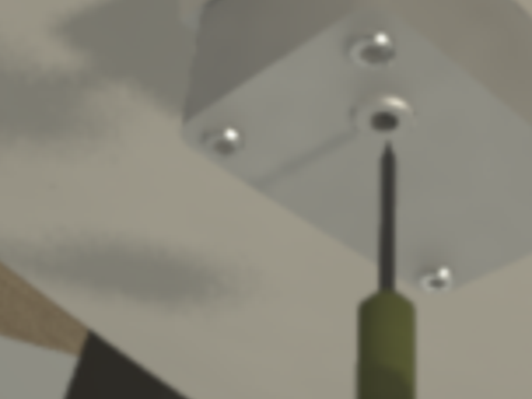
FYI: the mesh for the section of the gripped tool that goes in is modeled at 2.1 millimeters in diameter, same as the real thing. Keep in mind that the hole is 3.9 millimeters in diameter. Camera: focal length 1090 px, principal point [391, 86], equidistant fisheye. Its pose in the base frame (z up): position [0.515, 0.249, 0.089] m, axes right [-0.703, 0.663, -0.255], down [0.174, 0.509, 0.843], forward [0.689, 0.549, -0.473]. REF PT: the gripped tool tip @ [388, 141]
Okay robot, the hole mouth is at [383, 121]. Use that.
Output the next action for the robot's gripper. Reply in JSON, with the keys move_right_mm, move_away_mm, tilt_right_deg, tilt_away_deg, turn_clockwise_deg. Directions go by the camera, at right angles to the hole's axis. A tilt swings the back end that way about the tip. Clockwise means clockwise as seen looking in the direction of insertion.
{"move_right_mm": -0.6, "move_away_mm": 0.1, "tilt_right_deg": 0, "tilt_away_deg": 0, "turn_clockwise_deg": 0}
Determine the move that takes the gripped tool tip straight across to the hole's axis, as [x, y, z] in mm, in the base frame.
[0.5, -0.4, 0.2]
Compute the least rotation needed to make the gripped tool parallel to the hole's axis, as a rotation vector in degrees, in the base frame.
[0, 0, 0]
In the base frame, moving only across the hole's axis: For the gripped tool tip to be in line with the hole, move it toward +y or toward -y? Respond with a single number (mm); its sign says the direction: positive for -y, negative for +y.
0
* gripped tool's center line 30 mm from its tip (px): [386, 348]
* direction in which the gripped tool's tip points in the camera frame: [0.01, -0.74, 0.68]
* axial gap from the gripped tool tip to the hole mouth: 3 mm
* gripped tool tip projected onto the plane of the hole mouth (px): [388, 121]
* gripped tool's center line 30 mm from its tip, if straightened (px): [386, 348]
